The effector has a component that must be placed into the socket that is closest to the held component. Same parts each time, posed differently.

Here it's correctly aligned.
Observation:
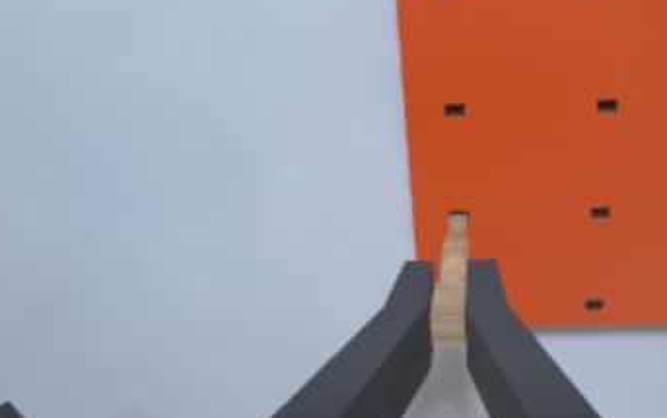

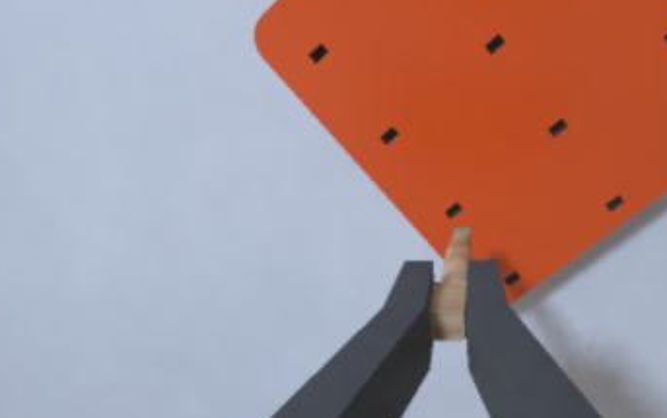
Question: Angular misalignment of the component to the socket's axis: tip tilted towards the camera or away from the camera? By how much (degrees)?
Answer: 2° away
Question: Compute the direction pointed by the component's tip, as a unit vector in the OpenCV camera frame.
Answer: [0.03, -0.41, 0.91]

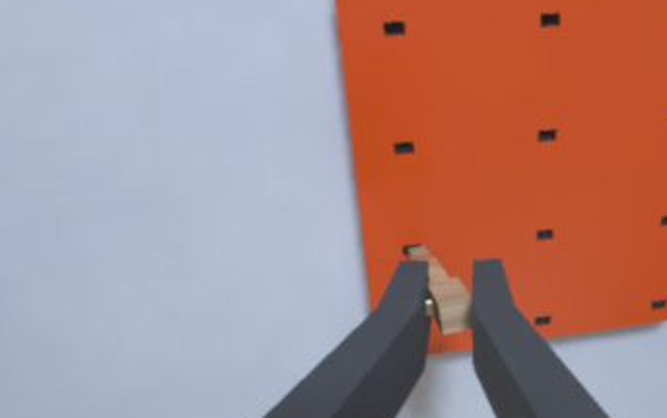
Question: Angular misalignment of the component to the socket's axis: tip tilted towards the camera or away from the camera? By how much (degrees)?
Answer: 11° away
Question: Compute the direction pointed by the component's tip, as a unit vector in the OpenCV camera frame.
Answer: [-0.21, -0.29, 0.94]

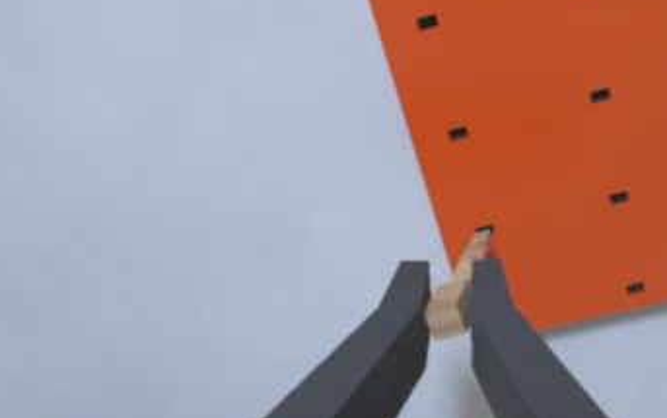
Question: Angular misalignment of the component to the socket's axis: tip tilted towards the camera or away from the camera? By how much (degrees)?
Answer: 4° away
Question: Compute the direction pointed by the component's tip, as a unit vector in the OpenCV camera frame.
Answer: [0.13, -0.38, 0.92]

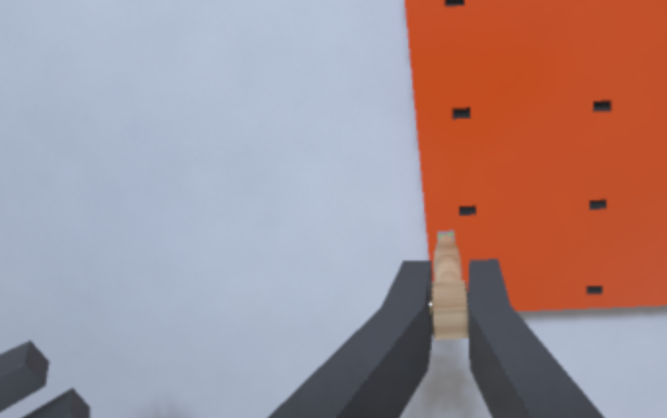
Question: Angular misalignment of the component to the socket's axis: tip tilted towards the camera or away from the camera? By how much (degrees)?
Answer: 8° away
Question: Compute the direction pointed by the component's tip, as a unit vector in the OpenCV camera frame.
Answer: [-0.06, -0.38, 0.92]

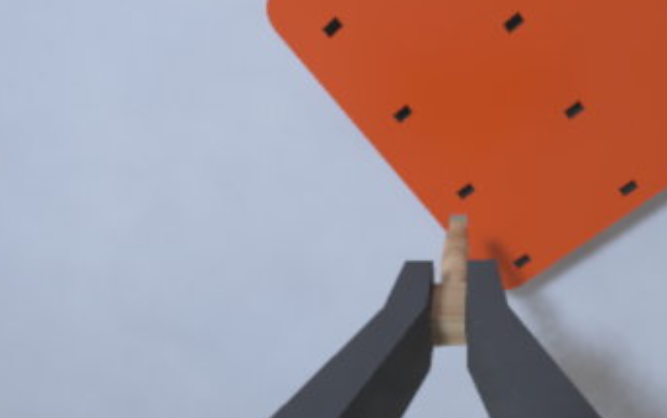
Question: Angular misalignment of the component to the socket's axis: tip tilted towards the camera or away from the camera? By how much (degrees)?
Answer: 0°
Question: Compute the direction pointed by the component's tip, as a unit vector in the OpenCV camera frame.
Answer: [0.01, -0.48, 0.88]
